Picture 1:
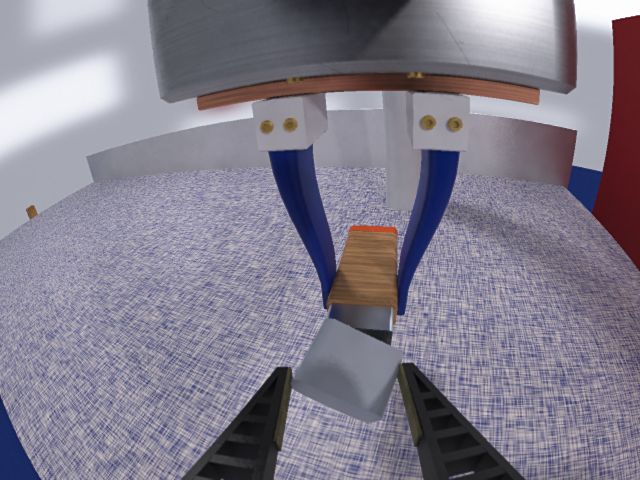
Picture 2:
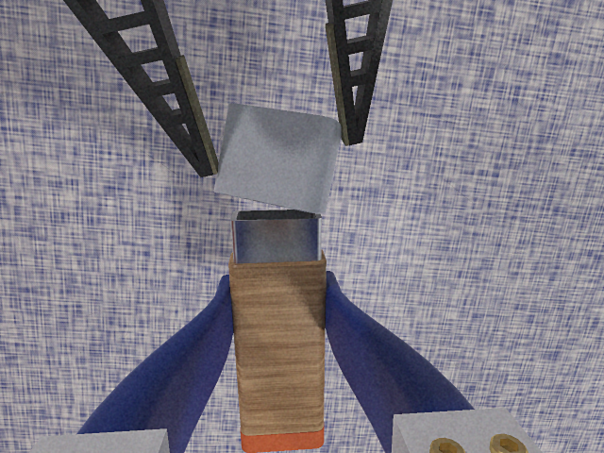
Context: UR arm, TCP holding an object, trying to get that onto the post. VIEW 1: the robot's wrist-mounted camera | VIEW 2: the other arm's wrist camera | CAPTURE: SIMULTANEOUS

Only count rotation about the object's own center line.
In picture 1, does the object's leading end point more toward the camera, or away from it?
away
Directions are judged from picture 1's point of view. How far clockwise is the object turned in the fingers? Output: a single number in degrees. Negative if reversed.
17
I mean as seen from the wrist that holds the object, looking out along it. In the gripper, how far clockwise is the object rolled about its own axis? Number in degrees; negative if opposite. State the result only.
17
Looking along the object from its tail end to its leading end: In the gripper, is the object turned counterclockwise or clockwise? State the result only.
clockwise
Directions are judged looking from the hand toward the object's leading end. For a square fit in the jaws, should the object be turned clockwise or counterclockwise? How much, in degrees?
17° counterclockwise
